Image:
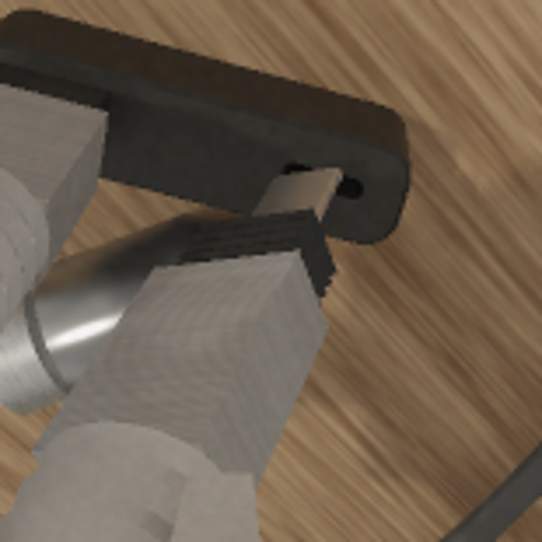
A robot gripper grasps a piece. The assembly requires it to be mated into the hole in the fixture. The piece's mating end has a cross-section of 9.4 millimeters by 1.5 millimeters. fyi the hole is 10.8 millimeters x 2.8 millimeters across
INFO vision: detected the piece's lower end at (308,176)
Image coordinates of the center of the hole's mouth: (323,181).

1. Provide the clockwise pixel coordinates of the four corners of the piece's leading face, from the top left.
(274,176), (339,166), (342,176), (278,186)
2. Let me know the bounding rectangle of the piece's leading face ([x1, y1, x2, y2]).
[274, 166, 342, 186]
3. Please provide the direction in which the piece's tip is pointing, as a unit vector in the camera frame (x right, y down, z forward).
[0.24, -0.64, 0.73]
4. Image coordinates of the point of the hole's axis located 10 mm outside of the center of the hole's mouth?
(319,209)
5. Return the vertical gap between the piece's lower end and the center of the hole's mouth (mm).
5.9 mm
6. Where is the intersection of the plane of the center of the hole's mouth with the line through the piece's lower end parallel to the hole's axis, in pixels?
(310,160)
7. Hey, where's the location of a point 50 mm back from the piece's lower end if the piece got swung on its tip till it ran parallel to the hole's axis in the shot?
(279,379)
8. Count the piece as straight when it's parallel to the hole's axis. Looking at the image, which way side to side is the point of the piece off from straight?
Right
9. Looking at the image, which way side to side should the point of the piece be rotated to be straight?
Left
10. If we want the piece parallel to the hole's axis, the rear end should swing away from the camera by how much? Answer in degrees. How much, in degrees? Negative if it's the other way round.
-13
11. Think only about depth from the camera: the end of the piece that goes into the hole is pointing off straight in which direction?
Toward the camera
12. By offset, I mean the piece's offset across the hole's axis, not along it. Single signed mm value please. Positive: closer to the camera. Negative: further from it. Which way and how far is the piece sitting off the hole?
2.5
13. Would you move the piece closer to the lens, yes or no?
No
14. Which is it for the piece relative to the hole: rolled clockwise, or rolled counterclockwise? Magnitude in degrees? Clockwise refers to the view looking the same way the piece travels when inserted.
Counterclockwise, 31 deg
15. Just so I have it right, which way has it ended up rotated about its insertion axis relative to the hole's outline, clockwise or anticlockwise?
Anticlockwise
